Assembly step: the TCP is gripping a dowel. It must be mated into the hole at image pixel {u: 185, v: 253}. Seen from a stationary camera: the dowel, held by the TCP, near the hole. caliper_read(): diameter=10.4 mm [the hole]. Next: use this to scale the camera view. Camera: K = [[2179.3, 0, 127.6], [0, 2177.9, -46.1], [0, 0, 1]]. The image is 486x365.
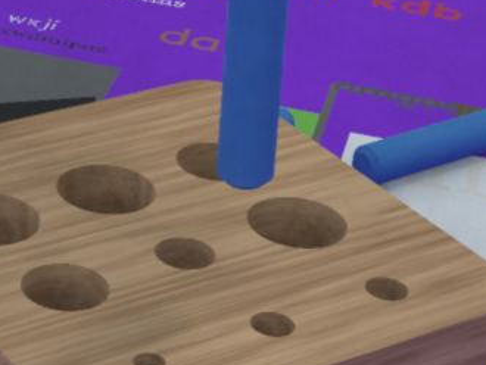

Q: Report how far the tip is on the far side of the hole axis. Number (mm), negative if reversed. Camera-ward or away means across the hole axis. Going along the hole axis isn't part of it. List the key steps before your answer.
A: Tip at [244, 179], hole at [185, 253]
Gap along the axis ≈ 20.3 mm
Pushed straight in, it lands at [230, 287]
Its miss has a component of 28.1 px towards the camera
Scale that way ≈ 3.12 px/mm
Offset = 28.1 / 3.12 = 9.0 mm
Final answer: -9.0
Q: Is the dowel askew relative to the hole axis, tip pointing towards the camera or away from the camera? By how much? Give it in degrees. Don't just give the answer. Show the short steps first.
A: If it were straight, the dowel would be seen about 62° from end-on
It's seen about 59° from end-on
Its top leans 62 - 59 = 3° towards the camera, so its tip points away from the camera
Final answer: 3 degrees away
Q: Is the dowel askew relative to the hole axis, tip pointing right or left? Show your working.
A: Tip at [244, 179]
30 mm back along its center line: [257, 12]
If it were straight, that would be at [266, 9]
The difference has a component of 8.3 px left
At about 6.47 px/mm, that's 8.3 / 6.47 = 1.3 mm
Its top leans asin(1.3 / 30) = 2° that way, so its tip points right
Final answer: Right
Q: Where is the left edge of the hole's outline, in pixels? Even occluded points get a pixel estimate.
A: [154, 249]
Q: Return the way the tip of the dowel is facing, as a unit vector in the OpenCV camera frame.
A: [-0.04, 0.90, 0.43]
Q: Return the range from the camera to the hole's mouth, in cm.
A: 37.0 cm
